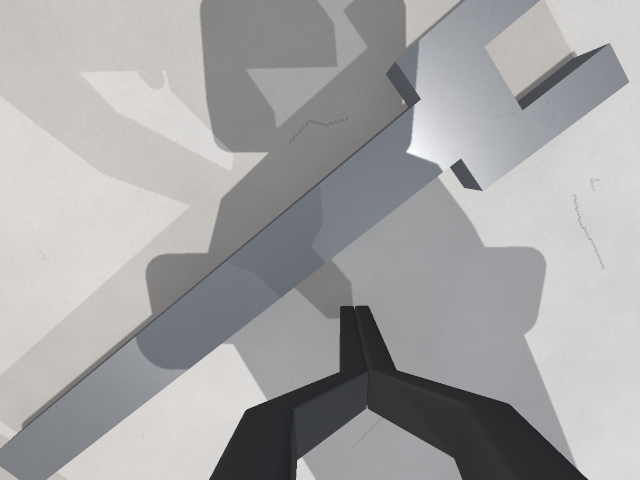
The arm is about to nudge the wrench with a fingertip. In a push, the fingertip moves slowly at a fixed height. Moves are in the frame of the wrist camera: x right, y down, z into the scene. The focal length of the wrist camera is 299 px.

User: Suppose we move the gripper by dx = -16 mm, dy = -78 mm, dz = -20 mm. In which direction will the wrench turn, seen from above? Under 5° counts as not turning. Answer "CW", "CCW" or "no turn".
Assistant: CCW
